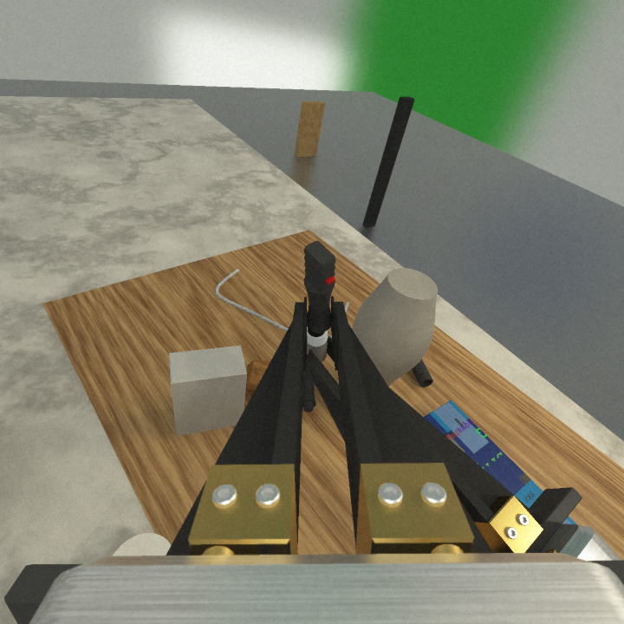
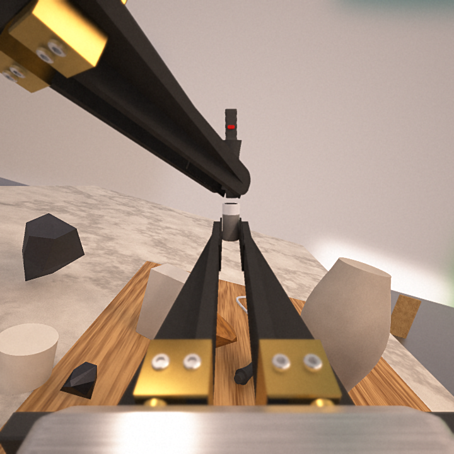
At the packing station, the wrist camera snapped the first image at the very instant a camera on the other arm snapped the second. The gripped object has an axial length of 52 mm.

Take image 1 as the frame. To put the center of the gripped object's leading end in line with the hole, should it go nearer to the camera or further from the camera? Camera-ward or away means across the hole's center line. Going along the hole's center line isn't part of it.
Further
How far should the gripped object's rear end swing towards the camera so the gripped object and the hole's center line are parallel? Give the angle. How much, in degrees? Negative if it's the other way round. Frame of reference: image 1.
-2
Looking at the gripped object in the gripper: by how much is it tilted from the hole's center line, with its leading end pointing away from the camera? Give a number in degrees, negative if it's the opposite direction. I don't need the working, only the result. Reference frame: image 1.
2
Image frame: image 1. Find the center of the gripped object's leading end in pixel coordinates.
(319, 327)
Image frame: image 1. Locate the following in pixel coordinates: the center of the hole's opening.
(316, 329)
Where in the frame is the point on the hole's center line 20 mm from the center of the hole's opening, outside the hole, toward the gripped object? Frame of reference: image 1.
(316, 304)
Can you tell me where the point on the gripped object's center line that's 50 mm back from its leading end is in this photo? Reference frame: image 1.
(319, 255)
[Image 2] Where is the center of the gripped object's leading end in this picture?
(231, 197)
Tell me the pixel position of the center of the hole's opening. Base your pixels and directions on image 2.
(231, 203)
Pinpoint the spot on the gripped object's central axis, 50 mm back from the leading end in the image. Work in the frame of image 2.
(231, 113)
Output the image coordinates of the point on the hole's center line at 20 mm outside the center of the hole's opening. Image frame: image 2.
(231, 171)
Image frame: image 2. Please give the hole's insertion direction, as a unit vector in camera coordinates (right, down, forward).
[-0.01, 0.98, 0.21]
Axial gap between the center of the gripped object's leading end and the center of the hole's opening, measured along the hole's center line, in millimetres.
4.0 mm
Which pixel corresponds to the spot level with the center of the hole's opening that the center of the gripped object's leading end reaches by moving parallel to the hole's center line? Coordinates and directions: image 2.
(231, 203)
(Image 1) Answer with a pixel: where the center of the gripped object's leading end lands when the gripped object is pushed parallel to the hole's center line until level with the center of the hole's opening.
(319, 331)
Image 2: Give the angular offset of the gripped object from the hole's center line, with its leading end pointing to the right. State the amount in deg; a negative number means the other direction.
1
